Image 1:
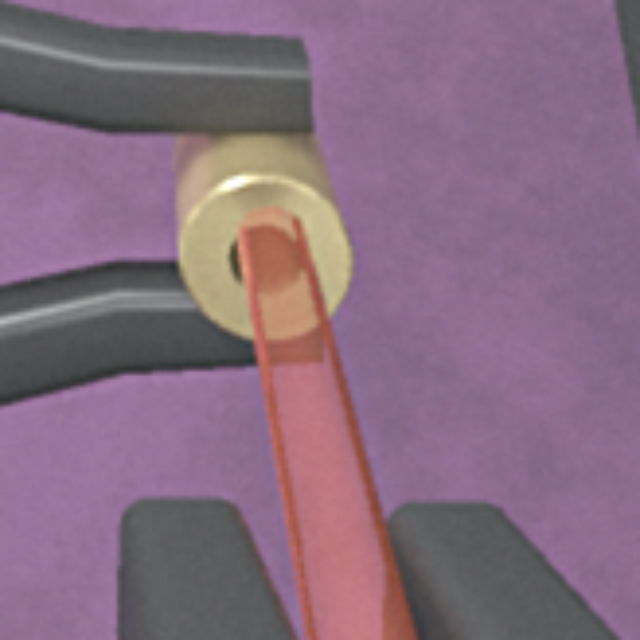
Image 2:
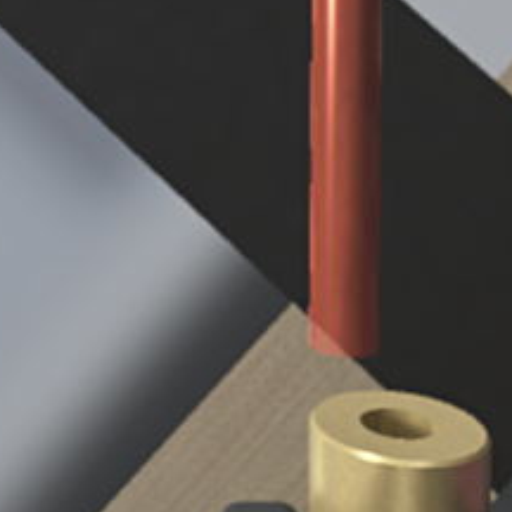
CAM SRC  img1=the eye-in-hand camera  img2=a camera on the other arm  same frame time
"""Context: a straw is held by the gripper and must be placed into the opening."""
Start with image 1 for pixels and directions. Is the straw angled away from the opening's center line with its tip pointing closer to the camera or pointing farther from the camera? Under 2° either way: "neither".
neither
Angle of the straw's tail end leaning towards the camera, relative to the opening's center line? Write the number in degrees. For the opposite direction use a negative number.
-1
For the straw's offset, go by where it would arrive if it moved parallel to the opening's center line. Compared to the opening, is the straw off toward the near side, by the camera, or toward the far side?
Toward the near side, 6 mm.
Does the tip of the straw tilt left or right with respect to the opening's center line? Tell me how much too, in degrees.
Left, 1°
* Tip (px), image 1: (272, 239)
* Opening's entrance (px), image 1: (266, 260)
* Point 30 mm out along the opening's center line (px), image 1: (290, 397)
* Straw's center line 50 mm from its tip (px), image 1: (334, 520)
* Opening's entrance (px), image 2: (397, 423)
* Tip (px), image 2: (343, 346)
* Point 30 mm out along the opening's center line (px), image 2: (398, 150)
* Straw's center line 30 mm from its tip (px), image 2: (345, 73)
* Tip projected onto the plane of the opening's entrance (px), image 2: (343, 422)
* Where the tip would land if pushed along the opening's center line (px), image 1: (266, 208)
